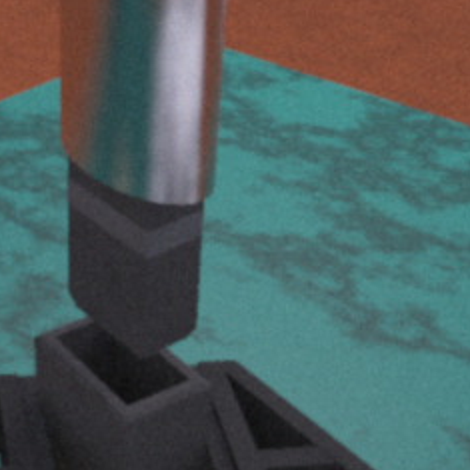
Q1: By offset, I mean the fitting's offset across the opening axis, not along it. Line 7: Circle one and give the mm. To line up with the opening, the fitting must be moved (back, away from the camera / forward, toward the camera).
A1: Back, away from the camera, 1.8 mm
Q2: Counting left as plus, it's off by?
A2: -0.8 mm
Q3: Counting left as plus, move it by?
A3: 0.8 mm
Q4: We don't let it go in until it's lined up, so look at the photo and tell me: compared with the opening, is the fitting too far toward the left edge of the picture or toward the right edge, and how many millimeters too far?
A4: Toward the right edge, 0.8 mm
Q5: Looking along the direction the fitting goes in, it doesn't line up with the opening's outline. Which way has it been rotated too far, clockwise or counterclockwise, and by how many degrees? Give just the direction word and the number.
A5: counterclockwise 3
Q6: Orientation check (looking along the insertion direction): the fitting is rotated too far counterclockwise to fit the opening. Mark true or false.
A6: True
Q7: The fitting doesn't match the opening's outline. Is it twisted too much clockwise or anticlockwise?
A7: anticlockwise
